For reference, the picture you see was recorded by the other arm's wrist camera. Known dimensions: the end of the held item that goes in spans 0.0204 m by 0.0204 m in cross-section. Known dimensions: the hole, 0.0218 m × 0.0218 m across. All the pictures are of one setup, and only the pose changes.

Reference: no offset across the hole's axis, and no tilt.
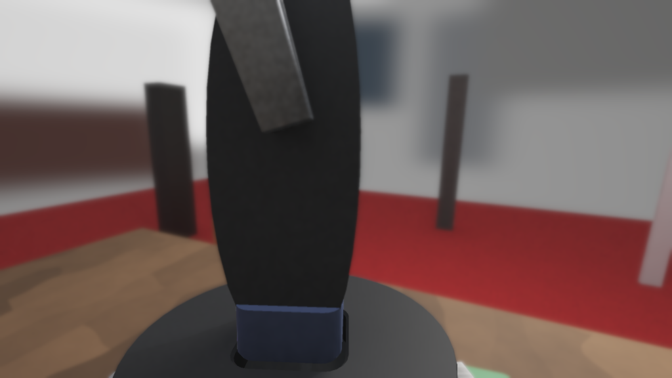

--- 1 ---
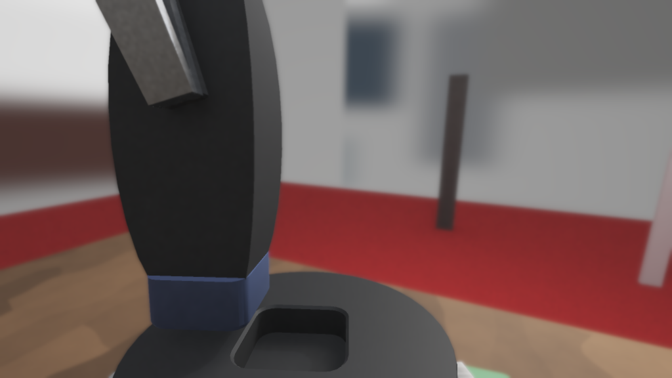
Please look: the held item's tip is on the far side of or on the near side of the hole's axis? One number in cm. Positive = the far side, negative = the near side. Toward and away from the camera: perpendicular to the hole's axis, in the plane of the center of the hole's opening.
0.8
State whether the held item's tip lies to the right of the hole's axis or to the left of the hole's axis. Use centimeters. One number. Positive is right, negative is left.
-1.7
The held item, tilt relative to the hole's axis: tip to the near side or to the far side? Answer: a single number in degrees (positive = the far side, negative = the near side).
0

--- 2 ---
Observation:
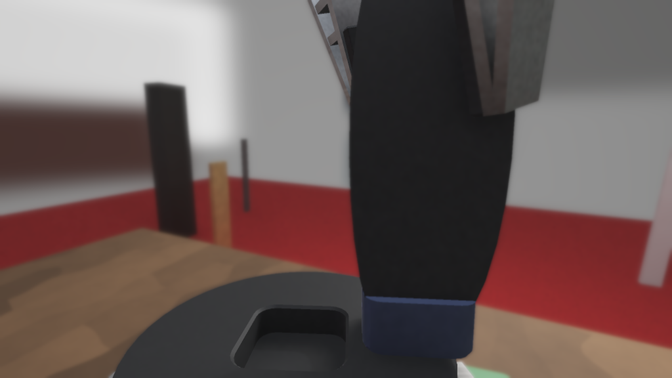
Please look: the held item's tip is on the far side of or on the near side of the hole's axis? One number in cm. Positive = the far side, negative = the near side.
0.0
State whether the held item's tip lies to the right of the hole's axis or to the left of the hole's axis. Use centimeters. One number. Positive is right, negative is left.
2.5
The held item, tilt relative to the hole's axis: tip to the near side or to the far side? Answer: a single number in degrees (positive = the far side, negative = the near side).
-1
